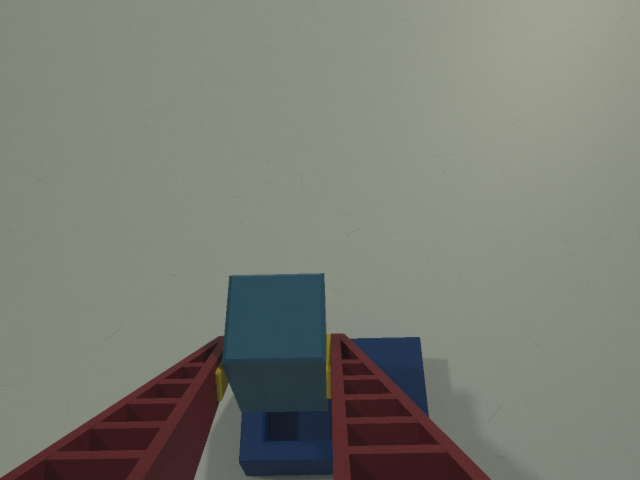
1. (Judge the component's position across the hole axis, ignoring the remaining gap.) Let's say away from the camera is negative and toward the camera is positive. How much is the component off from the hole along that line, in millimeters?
-1.8 mm
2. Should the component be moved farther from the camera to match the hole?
No
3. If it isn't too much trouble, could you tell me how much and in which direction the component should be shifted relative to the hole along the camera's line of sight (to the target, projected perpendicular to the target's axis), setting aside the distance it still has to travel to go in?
1.8 mm toward the camera
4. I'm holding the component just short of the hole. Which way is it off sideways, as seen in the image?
Left.
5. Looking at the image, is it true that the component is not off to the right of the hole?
Yes
